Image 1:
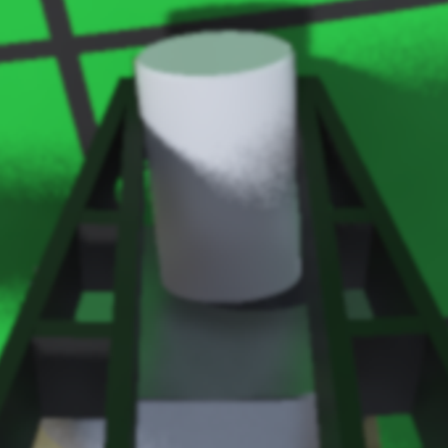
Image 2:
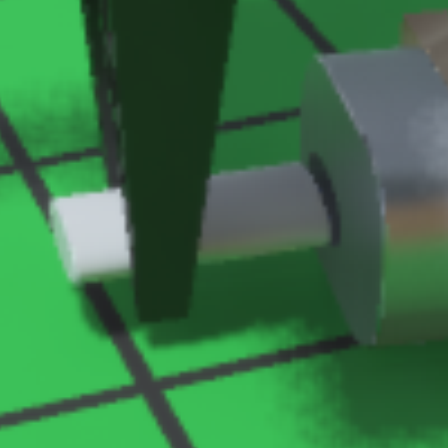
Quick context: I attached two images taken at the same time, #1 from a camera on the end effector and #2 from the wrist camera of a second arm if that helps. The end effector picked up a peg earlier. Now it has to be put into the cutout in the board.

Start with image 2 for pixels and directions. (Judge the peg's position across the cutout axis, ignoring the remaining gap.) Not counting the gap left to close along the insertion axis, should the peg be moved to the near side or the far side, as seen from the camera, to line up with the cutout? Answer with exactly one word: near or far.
far
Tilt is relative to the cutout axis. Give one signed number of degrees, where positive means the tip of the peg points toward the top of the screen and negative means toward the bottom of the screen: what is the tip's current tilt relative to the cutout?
2
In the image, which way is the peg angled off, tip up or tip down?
Tip up
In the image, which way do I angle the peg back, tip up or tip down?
Tip down
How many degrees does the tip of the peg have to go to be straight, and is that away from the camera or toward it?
3°, toward the camera
